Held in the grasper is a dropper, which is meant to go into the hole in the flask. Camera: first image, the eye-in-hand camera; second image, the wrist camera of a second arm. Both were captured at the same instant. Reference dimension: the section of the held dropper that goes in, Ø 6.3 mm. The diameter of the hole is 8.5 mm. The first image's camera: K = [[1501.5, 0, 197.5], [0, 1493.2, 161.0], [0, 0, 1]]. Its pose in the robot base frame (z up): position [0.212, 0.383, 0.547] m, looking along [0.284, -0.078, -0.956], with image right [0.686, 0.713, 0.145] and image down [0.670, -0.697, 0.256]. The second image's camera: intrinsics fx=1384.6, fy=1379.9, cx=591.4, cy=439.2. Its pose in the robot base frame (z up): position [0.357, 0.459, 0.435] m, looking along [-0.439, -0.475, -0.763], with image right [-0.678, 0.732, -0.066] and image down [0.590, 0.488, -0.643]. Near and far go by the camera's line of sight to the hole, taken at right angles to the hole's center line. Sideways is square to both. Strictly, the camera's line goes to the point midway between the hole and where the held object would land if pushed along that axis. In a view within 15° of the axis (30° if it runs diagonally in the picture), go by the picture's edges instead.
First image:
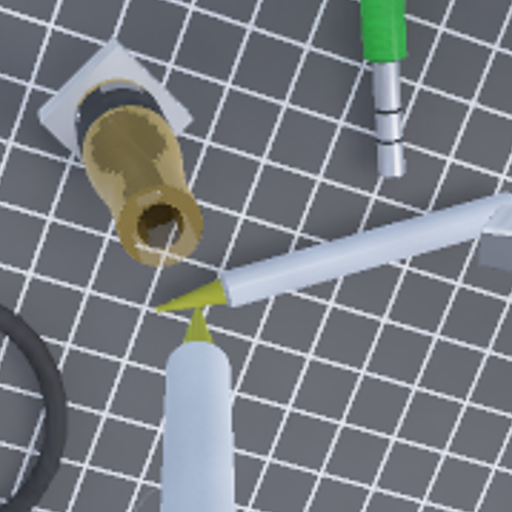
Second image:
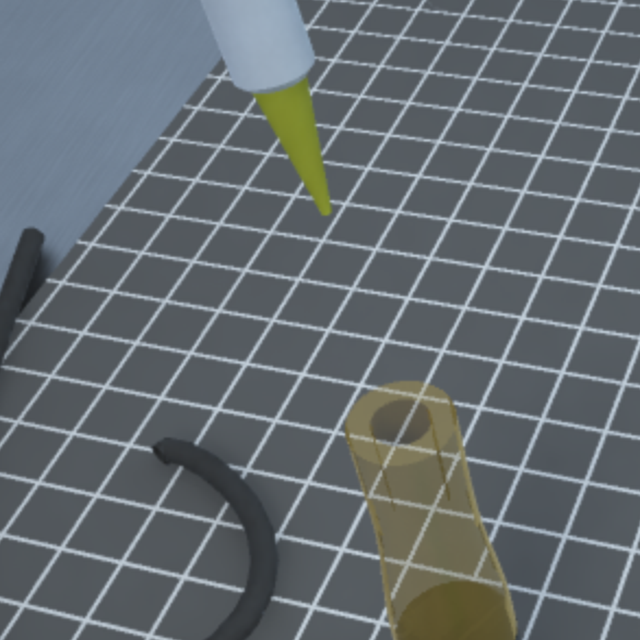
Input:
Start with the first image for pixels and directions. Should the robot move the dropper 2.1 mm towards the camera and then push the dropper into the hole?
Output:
Not yet. Tilt the dropper's back end 10° right and 3° towards the camera, pivoting on its tip. Then make that move, and guide it straight in.
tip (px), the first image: [198, 311]
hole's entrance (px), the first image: [160, 226]
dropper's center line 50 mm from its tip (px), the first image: [198, 496]
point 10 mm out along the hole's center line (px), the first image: [167, 243]
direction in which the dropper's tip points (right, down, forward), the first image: [0.00, -0.36, 0.93]
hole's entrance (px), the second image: [400, 422]
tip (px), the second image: [326, 212]
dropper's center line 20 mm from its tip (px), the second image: [267, 52]
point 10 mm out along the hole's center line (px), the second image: [387, 372]
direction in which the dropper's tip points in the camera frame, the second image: [0.18, 0.73, 0.66]
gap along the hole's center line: 38.4 mm
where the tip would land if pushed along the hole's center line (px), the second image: [386, 429]
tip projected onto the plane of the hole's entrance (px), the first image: [166, 235]
